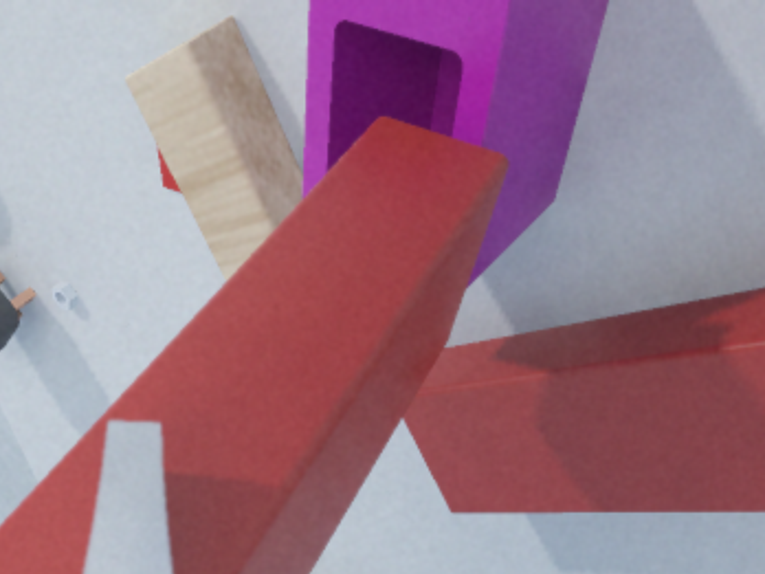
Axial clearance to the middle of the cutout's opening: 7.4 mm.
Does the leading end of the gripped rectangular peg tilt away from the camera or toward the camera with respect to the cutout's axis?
away
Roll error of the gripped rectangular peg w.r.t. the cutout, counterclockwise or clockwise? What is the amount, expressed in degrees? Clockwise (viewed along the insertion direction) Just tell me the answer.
clockwise, 5°
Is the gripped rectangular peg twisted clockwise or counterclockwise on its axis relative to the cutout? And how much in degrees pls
clockwise, 5°
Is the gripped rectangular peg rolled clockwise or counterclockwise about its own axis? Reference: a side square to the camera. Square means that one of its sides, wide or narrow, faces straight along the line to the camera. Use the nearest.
counterclockwise
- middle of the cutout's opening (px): x=385, y=151
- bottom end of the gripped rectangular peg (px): x=413, y=239
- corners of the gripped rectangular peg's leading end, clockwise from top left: x=376, y=113, x=512, y=156, x=445, y=348, x=333, y=306
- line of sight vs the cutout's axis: 41°
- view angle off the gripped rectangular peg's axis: 33°
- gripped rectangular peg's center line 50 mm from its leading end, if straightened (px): x=252, y=384
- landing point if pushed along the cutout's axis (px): x=433, y=221
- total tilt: 12°
